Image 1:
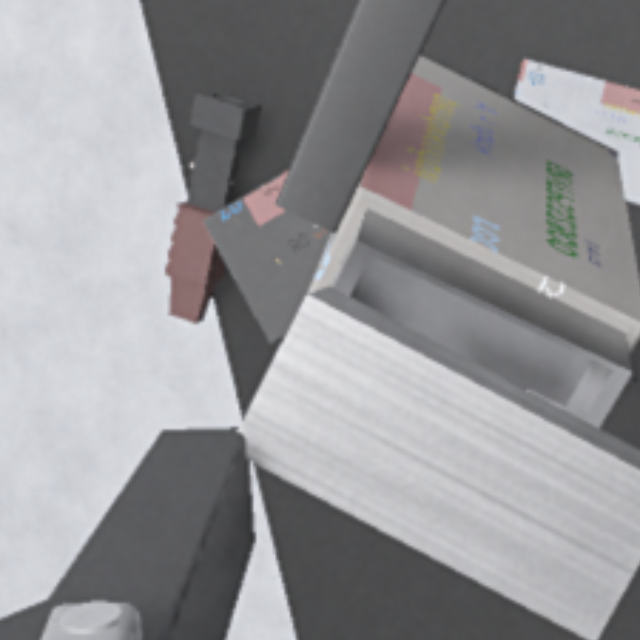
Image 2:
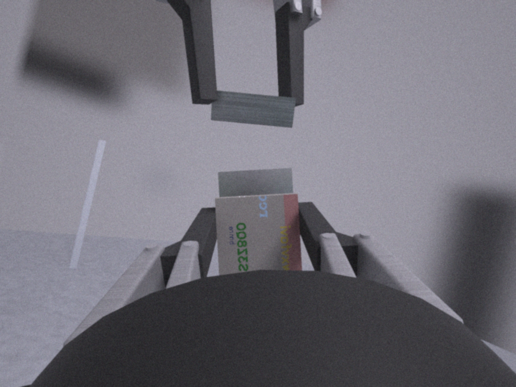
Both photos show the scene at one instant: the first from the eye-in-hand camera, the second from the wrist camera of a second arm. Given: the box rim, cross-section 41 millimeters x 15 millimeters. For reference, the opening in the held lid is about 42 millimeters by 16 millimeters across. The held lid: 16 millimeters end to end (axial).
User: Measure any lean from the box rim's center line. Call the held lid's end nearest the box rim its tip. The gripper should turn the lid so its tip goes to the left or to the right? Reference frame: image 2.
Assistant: So the tip goes to the right.

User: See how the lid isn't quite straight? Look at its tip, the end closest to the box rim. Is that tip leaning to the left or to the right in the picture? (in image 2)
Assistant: Left

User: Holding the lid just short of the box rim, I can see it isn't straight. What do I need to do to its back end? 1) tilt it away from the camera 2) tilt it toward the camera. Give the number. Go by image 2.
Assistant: 1

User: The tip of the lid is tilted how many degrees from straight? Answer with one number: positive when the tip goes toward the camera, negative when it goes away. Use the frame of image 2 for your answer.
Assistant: -15°
